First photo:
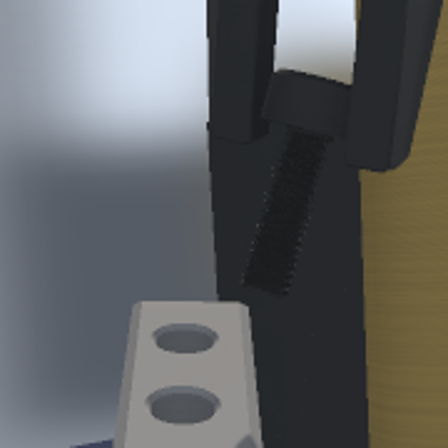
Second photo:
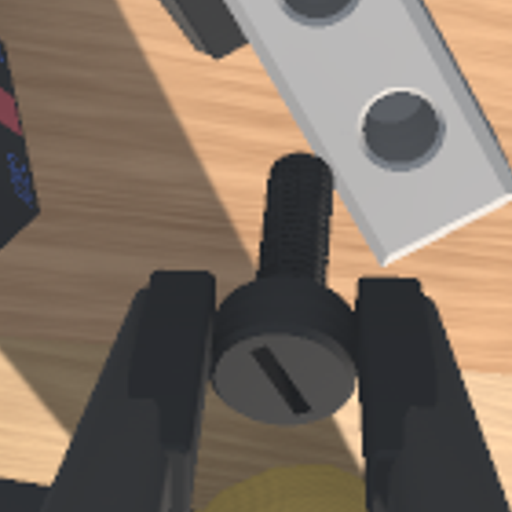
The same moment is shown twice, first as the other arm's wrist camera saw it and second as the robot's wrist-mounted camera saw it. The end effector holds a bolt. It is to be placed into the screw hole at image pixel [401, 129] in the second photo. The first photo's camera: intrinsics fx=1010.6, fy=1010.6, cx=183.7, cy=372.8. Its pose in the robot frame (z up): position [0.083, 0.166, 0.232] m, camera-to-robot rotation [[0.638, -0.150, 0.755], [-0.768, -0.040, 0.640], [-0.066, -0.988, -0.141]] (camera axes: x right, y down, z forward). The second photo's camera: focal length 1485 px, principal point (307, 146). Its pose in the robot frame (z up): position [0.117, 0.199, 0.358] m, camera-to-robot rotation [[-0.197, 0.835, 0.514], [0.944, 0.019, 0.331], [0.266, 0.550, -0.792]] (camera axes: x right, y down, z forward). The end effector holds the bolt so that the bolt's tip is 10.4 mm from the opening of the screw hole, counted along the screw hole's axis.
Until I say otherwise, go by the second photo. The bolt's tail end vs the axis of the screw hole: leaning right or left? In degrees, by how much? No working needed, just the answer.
left, 8°
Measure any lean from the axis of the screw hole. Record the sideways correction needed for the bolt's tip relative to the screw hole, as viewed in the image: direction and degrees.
Left, 8°
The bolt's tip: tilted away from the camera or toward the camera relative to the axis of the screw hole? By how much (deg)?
toward, 19°
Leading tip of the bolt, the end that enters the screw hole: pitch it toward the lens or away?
Away
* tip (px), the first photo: (263, 290)
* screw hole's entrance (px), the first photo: (184, 337)
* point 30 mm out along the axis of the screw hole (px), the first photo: (187, 156)
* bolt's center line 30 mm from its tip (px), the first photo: (319, 95)
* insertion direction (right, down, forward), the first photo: [-0.02, 0.88, 0.48]
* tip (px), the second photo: (301, 176)
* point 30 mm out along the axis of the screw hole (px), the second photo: (425, 219)
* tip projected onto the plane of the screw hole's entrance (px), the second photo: (299, 147)
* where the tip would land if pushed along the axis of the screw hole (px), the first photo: (260, 351)
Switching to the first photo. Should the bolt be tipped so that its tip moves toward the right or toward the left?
Its tip should move toward the right.
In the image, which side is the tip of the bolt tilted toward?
Left
